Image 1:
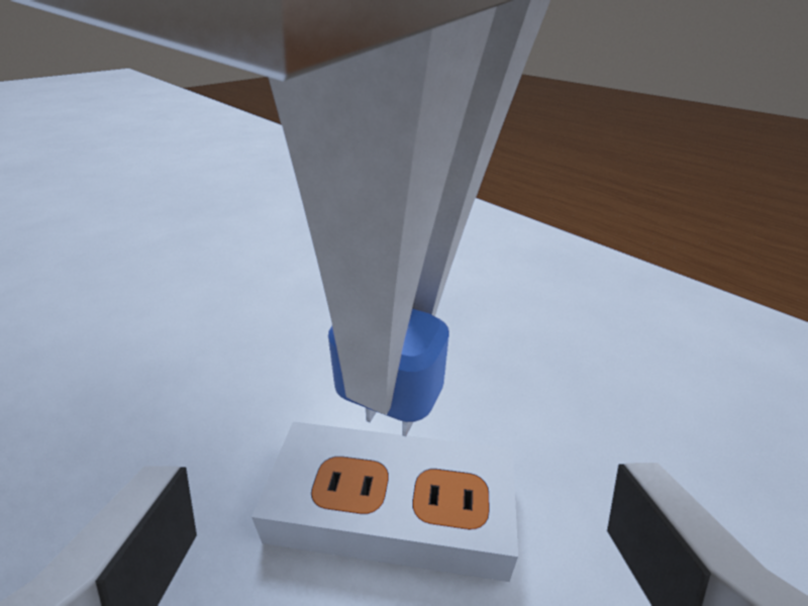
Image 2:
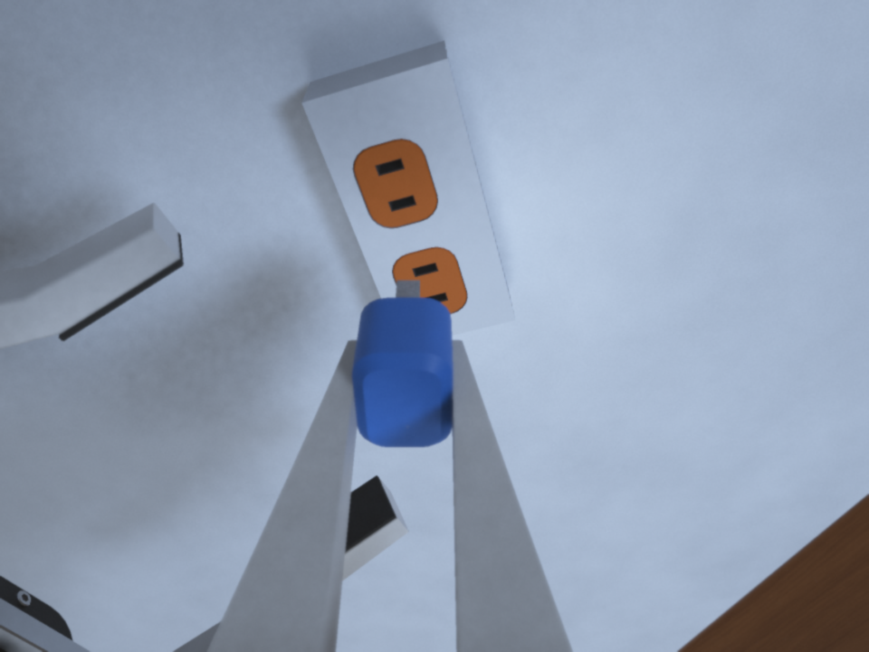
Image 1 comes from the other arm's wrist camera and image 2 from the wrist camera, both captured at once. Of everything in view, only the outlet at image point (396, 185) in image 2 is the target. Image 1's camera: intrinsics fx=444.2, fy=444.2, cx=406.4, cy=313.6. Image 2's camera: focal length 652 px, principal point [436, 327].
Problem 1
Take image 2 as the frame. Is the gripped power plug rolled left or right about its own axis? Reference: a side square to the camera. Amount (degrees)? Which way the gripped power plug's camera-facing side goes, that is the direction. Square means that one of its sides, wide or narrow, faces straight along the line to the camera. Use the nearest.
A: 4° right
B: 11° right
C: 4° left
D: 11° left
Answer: C
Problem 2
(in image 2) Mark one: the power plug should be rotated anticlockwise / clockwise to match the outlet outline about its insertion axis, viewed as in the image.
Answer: anticlockwise
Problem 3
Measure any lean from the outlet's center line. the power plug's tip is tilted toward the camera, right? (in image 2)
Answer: yes
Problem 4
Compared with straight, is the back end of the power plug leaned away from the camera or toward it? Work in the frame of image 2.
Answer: Away from the camera
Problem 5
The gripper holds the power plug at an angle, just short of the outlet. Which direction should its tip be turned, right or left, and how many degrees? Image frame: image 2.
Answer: Left, 2 degrees
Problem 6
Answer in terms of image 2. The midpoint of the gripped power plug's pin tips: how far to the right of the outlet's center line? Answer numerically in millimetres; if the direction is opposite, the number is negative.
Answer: 4.2
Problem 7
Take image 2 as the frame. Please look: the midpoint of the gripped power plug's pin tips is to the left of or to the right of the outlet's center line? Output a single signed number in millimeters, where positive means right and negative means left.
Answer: 4.2
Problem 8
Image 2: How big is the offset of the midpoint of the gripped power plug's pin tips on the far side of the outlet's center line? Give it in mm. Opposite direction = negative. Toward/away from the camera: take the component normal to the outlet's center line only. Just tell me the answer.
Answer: 15.6
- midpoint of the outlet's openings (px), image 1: [350, 483]
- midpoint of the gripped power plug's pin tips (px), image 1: [390, 422]
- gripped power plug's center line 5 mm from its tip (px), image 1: [389, 412]
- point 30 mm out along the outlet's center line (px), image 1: [344, 434]
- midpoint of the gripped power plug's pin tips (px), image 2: [409, 300]
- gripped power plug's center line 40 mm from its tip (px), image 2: [403, 403]
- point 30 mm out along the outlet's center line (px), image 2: [394, 232]
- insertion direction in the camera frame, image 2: [-0.04, -0.60, 0.80]
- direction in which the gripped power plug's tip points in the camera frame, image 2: [0.00, -0.62, 0.78]
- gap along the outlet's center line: 40.4 mm
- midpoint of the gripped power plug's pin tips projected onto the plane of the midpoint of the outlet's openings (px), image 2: [408, 230]
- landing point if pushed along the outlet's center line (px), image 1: [391, 491]
